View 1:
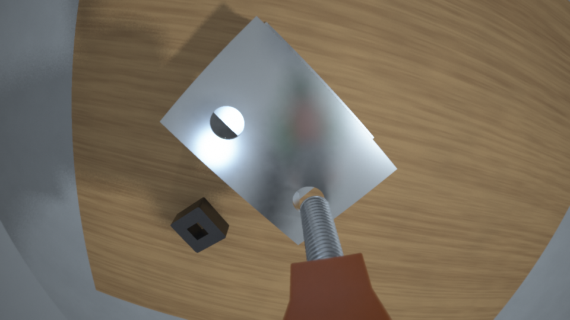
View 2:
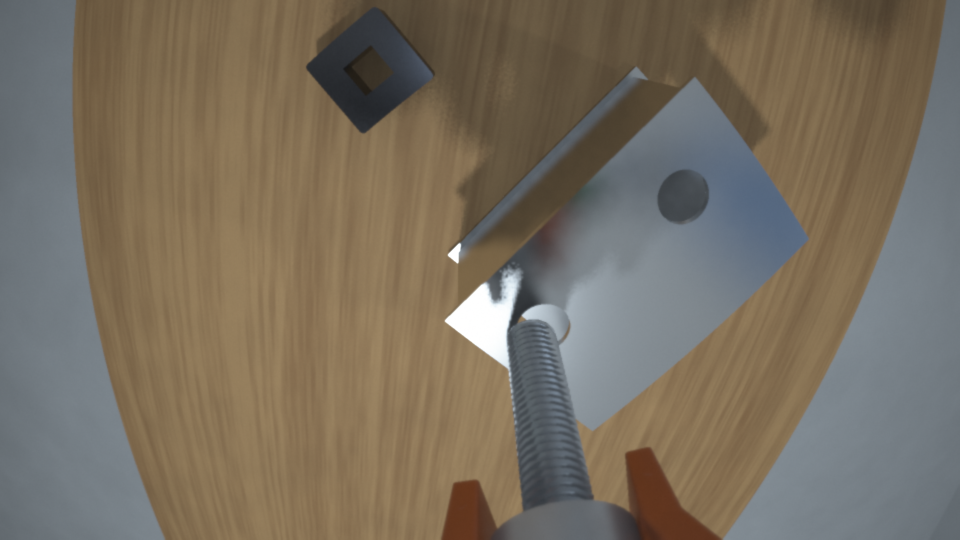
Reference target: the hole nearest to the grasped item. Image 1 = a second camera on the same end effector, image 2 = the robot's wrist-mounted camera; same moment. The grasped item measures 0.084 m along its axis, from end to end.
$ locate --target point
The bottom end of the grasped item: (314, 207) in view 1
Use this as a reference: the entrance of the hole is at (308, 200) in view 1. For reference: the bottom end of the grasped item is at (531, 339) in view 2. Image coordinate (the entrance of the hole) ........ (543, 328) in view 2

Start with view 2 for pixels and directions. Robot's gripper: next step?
Swing the grasped item's tail end 3 degrees towards the camera, pivoting on its tip. Shift the grasped item 5 mm right and 2 mm towards the camera. Then guide it straight in.
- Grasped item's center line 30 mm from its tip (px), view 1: (322, 244)
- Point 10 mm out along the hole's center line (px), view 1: (309, 210)
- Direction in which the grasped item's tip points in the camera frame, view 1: [-0.03, -0.41, 0.91]
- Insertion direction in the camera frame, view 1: [0.03, -0.39, 0.92]
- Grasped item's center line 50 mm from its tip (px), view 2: (551, 464)
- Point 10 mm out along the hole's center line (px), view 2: (548, 346)
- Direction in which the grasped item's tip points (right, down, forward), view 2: [-0.02, -0.47, 0.88]
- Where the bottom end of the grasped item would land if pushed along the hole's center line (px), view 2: (530, 338)
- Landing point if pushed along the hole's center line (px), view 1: (314, 207)
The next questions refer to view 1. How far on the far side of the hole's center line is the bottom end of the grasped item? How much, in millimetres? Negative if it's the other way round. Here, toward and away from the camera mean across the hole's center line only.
4
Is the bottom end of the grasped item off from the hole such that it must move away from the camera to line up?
No
